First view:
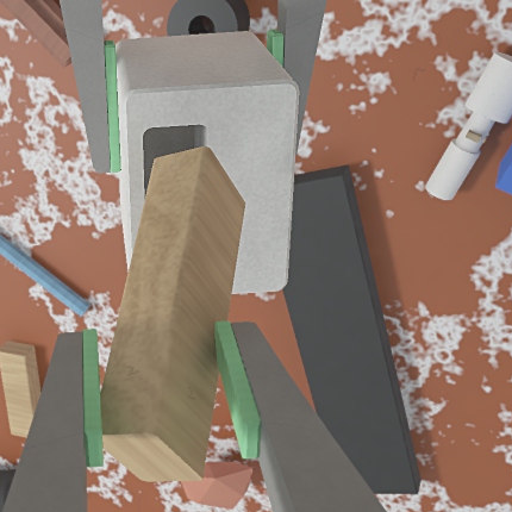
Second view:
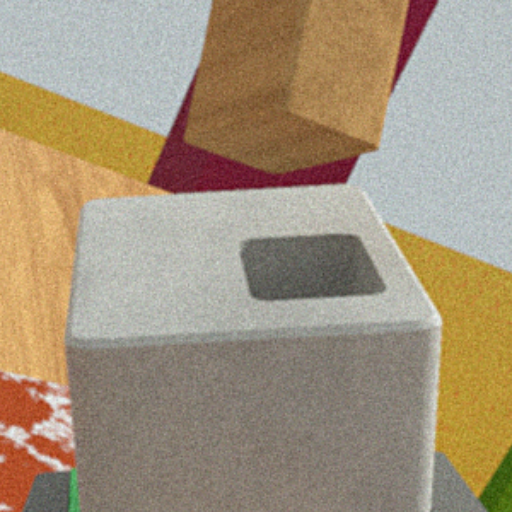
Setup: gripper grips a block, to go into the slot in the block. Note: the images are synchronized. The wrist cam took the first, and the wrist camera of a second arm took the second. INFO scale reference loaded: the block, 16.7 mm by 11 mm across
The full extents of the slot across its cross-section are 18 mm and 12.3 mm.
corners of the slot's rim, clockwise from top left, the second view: [236, 239], [357, 232], [390, 294], [251, 302]
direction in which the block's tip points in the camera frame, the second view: [-0.20, 0.98, -0.02]
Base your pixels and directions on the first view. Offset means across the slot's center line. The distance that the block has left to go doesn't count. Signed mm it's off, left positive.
-3.6 mm
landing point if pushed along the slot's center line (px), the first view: [192, 159]
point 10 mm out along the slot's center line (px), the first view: [181, 191]
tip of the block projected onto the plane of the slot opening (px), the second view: [278, 275]
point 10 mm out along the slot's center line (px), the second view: [308, 160]
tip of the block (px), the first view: [200, 182]
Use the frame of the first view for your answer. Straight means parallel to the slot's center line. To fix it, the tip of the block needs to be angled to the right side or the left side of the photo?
It needs to be angled to the left side.
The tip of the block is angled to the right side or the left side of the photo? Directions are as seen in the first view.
It is angled to the right side.
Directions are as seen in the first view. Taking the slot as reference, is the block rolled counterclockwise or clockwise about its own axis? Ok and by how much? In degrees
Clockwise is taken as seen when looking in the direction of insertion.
25.4° counterclockwise
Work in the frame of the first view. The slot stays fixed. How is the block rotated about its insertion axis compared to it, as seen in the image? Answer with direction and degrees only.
counterclockwise 25.4 degrees
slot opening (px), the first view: [176, 172]
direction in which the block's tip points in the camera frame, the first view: [0.21, -0.85, 0.49]
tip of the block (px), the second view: [277, 144]
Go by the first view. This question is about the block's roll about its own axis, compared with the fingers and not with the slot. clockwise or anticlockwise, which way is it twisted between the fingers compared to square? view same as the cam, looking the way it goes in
anticlockwise
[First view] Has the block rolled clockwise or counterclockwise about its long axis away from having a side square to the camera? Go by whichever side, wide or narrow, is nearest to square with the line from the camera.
counterclockwise
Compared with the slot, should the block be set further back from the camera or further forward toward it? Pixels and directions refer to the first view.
Further back
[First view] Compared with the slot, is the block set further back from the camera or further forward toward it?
Further forward
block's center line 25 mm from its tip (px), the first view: [177, 301]
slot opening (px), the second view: [307, 264]
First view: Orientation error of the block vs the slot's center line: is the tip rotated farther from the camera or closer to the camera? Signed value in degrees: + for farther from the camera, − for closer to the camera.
-24.5
